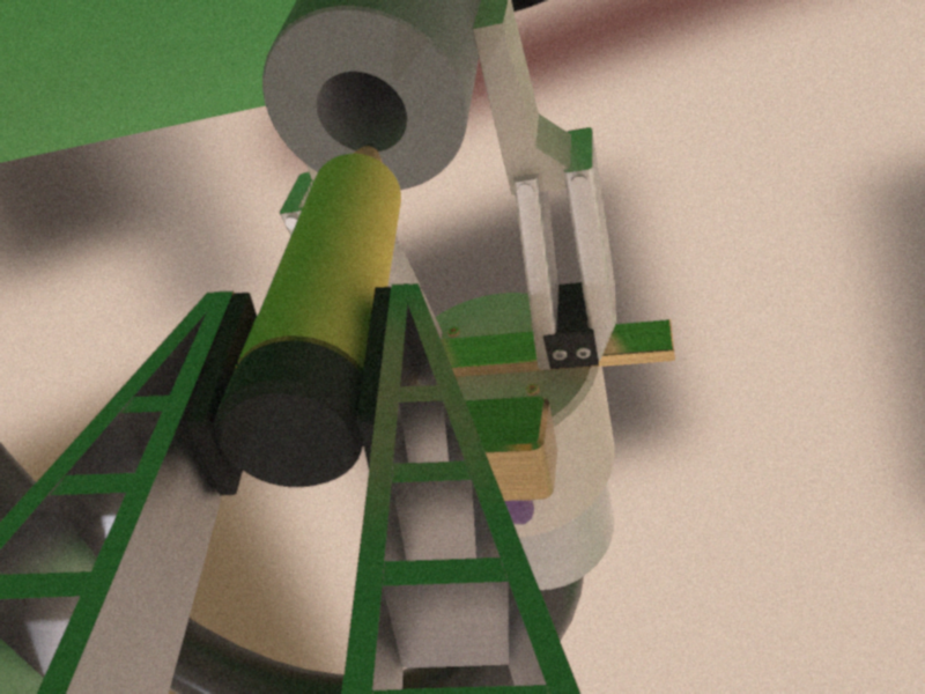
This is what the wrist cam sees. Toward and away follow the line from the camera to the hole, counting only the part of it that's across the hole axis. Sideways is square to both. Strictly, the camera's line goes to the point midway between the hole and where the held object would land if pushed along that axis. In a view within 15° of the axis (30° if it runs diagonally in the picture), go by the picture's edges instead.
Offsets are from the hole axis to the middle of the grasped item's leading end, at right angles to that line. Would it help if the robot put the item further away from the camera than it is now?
Yes

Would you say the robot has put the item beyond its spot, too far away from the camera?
No

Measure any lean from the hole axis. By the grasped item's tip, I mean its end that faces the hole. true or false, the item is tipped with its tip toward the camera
false

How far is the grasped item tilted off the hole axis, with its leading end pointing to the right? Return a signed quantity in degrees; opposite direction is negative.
-0.3

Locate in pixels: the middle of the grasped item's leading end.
[371, 146]

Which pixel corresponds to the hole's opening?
[361, 114]

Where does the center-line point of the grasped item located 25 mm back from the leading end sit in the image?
[357, 194]

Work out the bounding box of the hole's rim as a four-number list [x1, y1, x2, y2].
[316, 71, 407, 152]

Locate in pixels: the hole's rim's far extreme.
[350, 149]

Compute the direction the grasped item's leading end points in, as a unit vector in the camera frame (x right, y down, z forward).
[-0.01, -0.59, 0.81]

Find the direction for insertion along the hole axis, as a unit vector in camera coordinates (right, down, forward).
[0.10, -0.77, 0.63]

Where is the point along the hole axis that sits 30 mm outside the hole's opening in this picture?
[333, 197]

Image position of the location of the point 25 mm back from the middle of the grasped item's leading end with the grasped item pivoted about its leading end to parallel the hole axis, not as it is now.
[347, 222]

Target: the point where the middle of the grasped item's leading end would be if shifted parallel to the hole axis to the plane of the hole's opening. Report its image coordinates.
[381, 114]
